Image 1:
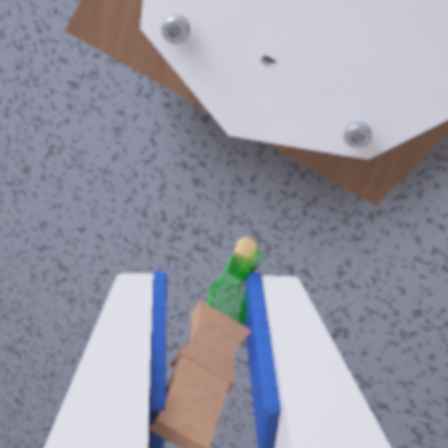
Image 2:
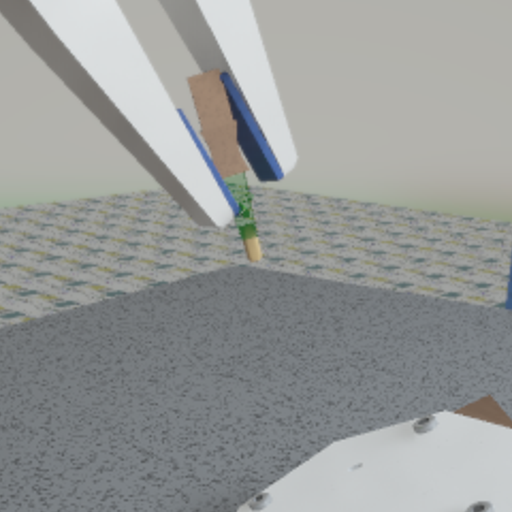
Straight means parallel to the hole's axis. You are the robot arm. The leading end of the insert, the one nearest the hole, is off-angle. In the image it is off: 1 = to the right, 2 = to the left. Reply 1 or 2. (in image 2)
2
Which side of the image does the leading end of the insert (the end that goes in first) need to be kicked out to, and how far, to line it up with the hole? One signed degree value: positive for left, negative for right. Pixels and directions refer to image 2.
-10°
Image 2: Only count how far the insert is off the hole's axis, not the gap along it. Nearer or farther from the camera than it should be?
farther
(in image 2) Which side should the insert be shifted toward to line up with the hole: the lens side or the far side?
the lens side
